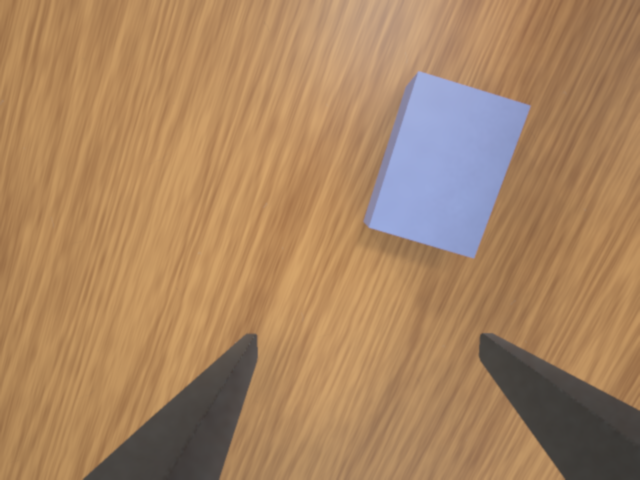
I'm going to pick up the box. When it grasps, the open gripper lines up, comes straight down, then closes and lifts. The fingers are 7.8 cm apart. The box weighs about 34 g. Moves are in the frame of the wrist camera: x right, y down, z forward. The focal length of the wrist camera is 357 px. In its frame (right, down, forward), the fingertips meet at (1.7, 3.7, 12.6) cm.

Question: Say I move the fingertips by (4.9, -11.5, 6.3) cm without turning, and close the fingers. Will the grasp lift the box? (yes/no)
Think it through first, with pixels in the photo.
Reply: Open fingertips: (371, 94) and (519, 91)
Their height above the table: 1.7 cm
Way in: clear.
The fingers overlap it by 1.1 cm from their tips.
They meet a corner or a slope.
That's too steep for friction to hold.
Answer: no
